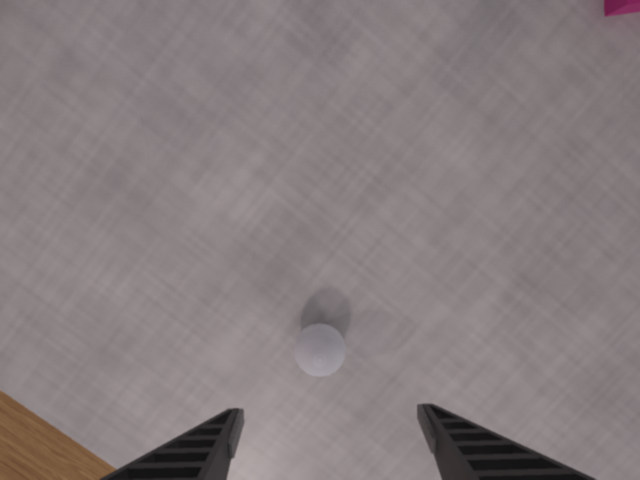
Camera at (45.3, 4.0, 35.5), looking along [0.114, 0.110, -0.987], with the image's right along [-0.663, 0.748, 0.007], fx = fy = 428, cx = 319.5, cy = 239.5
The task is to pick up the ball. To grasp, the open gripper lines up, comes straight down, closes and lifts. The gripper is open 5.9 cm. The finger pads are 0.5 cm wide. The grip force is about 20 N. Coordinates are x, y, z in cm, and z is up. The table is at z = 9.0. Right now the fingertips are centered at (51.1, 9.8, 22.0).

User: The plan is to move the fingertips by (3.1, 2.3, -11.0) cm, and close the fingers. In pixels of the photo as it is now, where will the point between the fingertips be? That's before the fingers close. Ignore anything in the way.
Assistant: (319, 370)

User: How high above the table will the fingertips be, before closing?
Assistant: 2.0 cm

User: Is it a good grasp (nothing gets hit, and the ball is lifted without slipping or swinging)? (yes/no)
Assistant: no

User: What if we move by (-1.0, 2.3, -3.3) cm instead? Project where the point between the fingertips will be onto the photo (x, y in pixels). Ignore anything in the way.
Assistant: (383, 386)

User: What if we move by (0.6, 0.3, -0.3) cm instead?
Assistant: (326, 425)

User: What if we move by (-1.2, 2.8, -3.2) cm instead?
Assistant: (396, 390)

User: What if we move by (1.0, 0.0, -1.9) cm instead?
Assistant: (311, 403)
